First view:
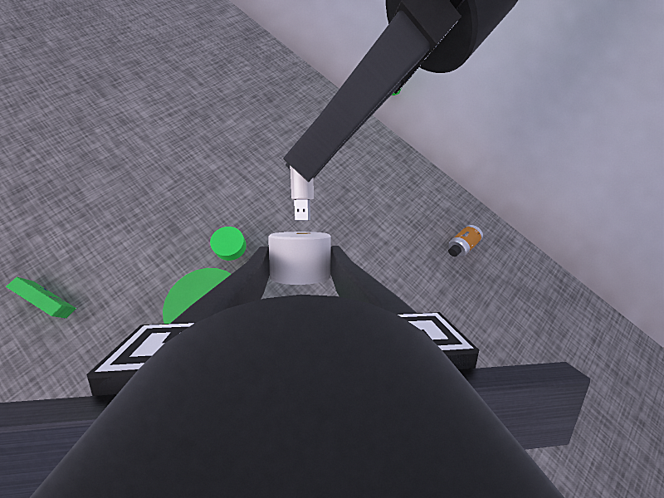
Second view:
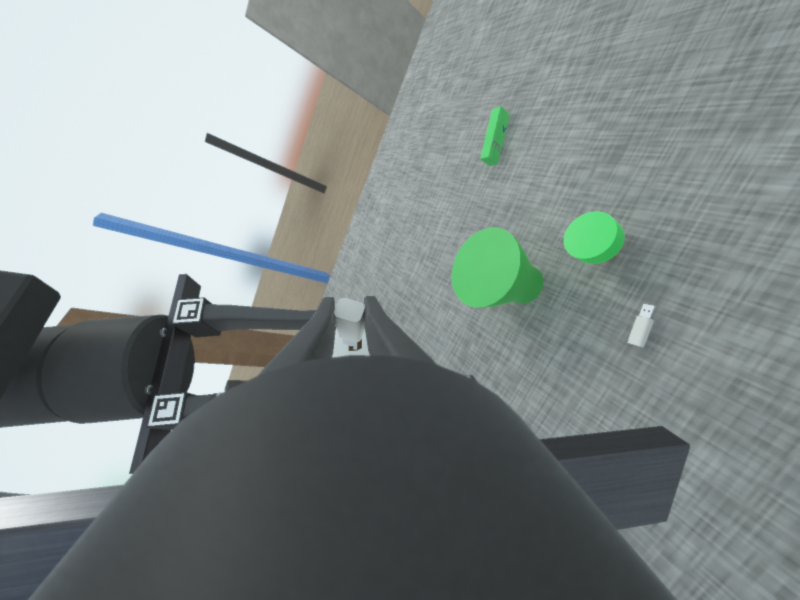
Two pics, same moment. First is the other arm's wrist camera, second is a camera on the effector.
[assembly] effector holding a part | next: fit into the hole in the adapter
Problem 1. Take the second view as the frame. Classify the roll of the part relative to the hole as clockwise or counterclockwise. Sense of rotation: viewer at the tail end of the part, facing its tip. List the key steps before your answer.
Across its tip, its midline runs from (345, 337) to (358, 341)
Matched to the hole, that would run from (345, 339) to (358, 339)
So it's rolled about 21° clockwise
So: Clockwise

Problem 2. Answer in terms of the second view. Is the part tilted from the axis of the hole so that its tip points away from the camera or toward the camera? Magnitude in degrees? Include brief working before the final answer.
If it were straight, the part would be seen about 19° from end-on
It's seen about 21° from end-on
Its tail end leans 21 - 19 = 2° away from the camera, so its tip points toward the camera
So: Toward, 2°

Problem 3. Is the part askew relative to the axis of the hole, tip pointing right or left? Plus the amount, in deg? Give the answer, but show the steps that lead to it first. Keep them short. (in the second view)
Tip at (351, 339)
30 mm back along its center line: (350, 317)
If it were straight, that would be at (351, 318)
The difference has a component of 1.5 px left
At about 2.13 px/mm, that's 1.5 / 2.13 = 0.7 mm
Its tail end leans asin(0.7 / 30) = 1° that way, so its tip points right
So: Right, 1°
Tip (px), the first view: (303, 220)
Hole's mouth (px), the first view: (303, 233)
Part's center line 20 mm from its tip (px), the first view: (302, 185)
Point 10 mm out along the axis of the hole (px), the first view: (303, 216)
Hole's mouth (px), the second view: (355, 343)
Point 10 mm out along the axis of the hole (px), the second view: (355, 338)
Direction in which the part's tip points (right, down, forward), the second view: [-0.11, 0.46, 0.88]
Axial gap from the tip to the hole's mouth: 8.0 mm
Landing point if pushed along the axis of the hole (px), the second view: (351, 343)
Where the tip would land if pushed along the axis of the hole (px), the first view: (303, 233)

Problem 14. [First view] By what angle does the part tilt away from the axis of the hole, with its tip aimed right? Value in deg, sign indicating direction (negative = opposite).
2
